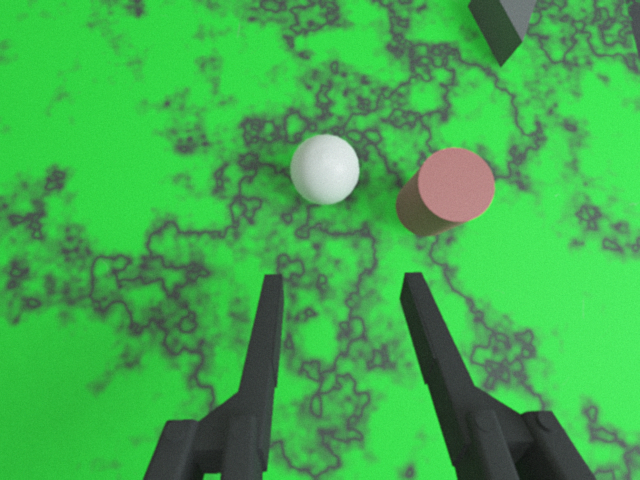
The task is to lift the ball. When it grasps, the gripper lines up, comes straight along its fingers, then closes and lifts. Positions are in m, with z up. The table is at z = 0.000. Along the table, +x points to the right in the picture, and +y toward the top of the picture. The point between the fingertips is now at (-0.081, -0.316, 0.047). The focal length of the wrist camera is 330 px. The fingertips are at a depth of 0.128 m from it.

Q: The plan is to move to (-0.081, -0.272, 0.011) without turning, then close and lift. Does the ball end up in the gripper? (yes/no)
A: no

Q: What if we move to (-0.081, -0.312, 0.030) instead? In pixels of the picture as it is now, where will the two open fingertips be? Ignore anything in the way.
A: (287, 277) and (391, 276)

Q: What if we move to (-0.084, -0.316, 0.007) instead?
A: (283, 288) and (373, 286)

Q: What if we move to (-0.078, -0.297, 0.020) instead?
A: (294, 247) and (390, 246)

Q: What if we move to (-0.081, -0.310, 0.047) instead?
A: (283, 271) and (400, 269)

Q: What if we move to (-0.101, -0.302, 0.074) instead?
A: (209, 239) and (356, 237)

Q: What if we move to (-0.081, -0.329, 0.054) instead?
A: (281, 321) and (408, 319)
